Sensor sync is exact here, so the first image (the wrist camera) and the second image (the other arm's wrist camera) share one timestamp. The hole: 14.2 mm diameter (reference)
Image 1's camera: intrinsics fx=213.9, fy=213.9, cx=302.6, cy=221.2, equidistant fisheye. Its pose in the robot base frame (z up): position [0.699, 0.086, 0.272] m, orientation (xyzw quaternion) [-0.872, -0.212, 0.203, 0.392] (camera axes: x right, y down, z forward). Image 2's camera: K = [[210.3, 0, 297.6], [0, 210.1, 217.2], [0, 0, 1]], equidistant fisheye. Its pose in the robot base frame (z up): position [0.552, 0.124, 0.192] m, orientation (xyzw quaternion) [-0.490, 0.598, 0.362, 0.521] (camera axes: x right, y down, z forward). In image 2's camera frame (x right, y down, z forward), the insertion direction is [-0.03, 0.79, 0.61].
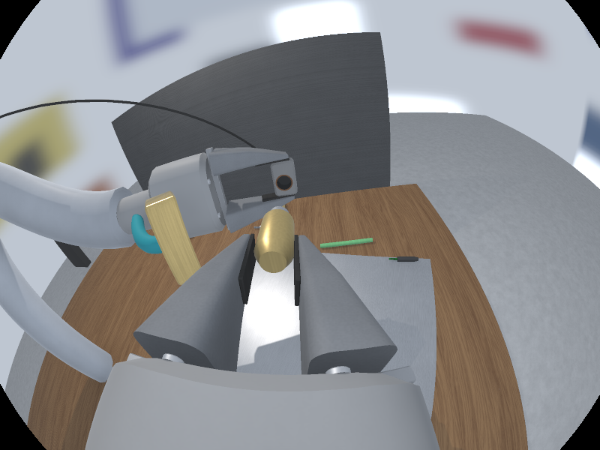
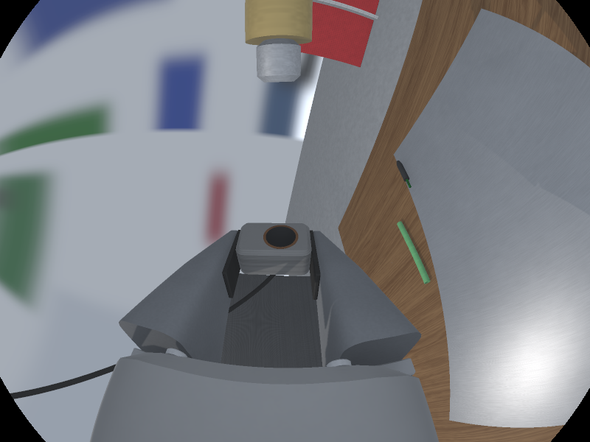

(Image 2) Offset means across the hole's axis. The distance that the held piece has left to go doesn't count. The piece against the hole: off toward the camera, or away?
toward the camera
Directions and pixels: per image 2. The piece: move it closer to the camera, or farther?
Farther
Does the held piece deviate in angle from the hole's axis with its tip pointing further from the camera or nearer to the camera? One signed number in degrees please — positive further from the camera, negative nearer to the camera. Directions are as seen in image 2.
1
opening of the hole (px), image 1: x=284, y=182
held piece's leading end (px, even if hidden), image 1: x=279, y=214
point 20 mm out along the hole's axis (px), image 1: x=283, y=189
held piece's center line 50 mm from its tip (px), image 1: x=273, y=259
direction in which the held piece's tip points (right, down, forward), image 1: [-0.03, -0.47, 0.88]
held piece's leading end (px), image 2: x=278, y=81
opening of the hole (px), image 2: x=280, y=236
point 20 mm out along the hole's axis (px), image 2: x=279, y=200
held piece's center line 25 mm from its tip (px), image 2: x=278, y=10
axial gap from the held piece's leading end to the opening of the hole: 66.7 mm
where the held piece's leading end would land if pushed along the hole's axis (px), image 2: x=280, y=237
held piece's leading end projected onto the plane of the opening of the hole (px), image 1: x=283, y=182
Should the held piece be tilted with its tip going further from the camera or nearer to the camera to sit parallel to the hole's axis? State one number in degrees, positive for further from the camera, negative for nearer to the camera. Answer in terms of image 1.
-1
